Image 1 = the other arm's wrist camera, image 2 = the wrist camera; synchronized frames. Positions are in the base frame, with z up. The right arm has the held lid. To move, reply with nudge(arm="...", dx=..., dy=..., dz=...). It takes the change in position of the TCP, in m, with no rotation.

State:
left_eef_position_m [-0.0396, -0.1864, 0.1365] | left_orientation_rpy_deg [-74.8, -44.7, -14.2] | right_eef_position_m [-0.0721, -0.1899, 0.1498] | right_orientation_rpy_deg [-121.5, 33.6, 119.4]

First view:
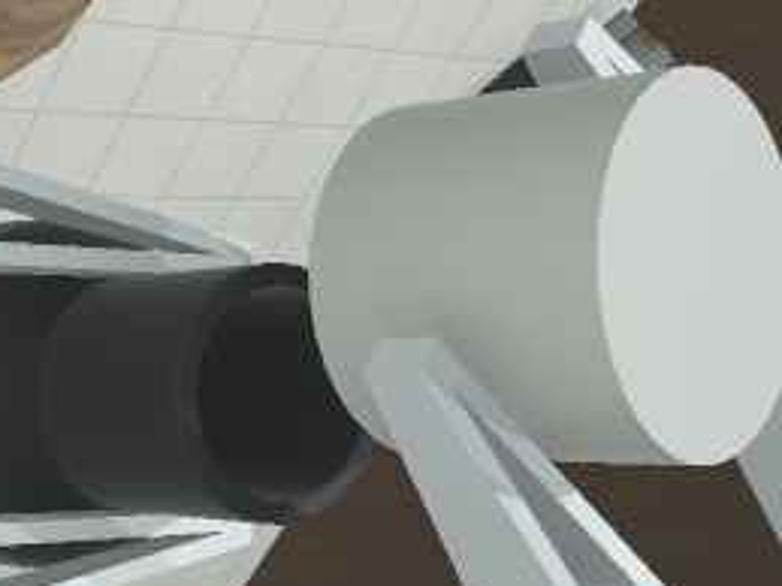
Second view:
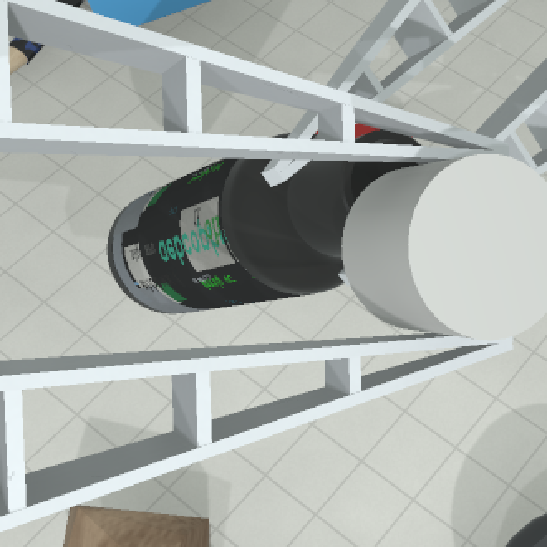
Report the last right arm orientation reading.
[-121.5, 33.6, 119.4]
